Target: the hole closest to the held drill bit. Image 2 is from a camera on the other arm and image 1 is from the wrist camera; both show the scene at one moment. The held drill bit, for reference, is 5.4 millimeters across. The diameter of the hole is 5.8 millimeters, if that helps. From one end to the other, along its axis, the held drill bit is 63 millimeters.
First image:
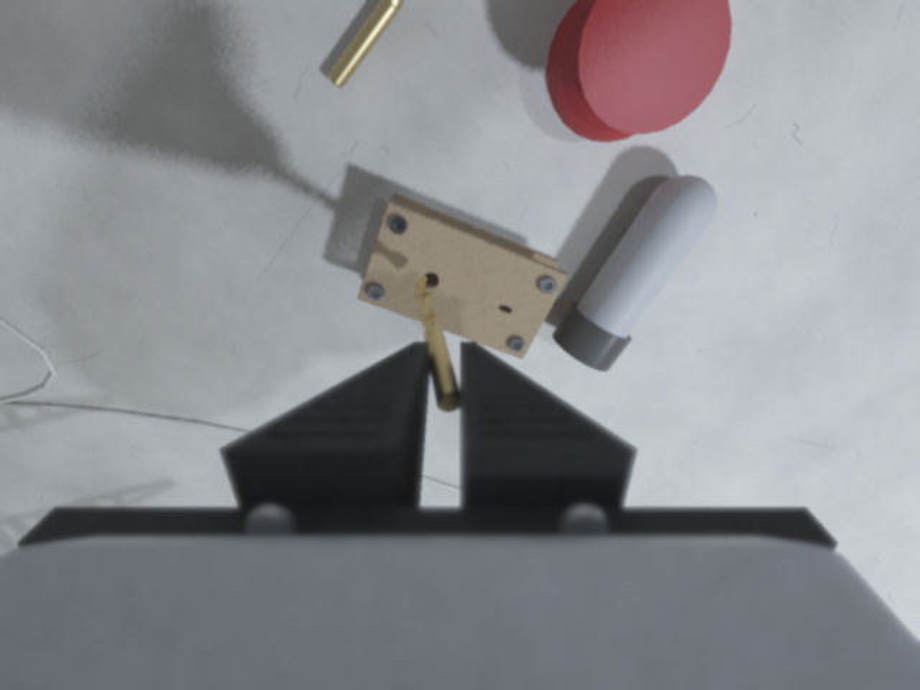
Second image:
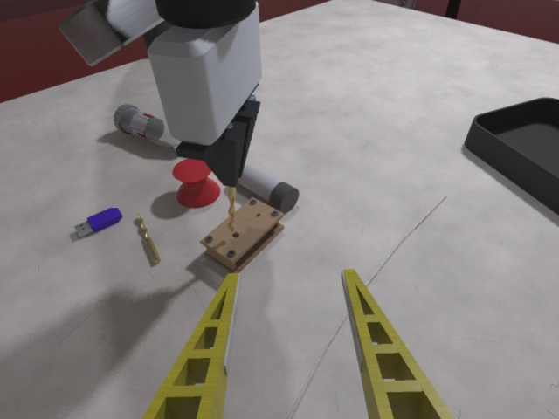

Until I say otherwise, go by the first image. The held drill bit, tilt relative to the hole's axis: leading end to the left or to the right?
left

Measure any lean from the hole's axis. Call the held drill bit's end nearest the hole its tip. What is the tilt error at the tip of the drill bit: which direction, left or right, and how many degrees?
Left, 11°

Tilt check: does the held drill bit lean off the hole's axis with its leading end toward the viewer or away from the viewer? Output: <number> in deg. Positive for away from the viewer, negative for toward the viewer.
-2

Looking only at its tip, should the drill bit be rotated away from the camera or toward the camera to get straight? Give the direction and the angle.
Away from the camera, 2°

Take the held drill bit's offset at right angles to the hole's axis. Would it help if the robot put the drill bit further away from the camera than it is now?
Yes
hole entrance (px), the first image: [430, 280]
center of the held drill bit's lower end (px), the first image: [420, 282]
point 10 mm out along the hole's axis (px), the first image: [429, 290]
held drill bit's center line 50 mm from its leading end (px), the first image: [441, 369]
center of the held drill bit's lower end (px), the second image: [231, 230]
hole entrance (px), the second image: [235, 235]
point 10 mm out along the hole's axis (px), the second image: [234, 226]
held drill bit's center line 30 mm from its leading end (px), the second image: [231, 199]
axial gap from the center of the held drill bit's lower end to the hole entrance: 8 mm
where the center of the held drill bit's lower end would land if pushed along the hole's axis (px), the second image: [232, 237]
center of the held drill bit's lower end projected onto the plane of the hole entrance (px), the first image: [422, 274]
